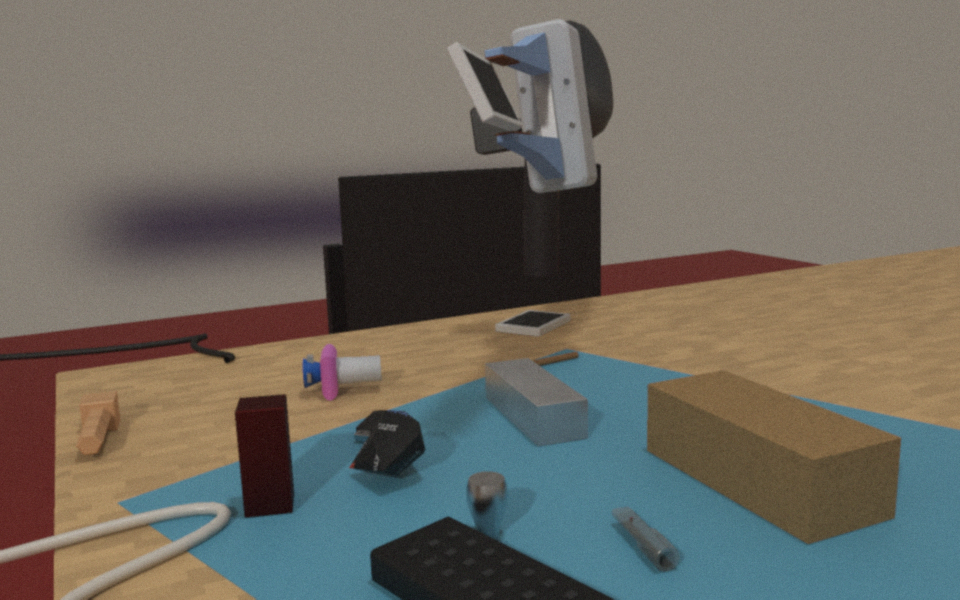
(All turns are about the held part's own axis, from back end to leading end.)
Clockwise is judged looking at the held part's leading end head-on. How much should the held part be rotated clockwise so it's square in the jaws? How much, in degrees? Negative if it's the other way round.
19
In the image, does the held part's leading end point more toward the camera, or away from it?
Toward
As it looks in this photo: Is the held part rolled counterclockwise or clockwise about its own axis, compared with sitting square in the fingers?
Counterclockwise
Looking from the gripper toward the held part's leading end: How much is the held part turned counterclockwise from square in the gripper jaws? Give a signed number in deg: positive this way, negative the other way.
-19
